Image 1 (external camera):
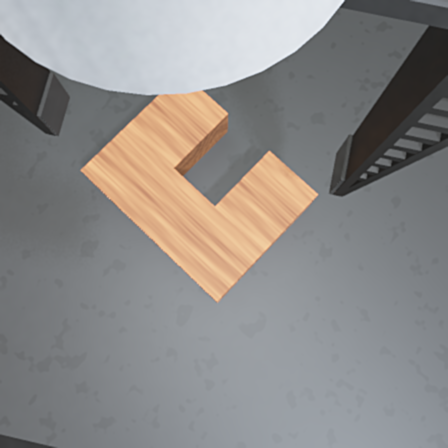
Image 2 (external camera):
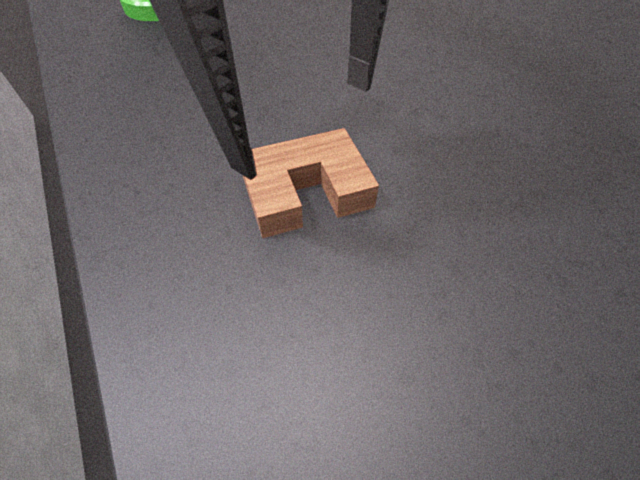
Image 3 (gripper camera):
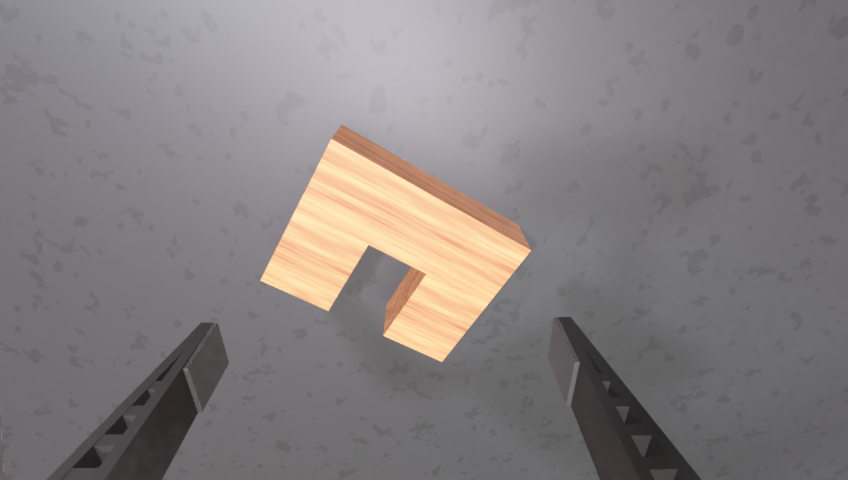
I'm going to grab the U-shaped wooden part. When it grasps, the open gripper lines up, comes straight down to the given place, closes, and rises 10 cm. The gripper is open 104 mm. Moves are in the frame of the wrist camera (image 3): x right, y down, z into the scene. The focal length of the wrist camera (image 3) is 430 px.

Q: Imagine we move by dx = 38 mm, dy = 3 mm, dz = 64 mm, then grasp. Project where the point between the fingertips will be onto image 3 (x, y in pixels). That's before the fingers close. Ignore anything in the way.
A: (481, 313)

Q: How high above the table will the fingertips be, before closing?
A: 8 mm

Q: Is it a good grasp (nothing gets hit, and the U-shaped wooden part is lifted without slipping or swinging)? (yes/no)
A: yes
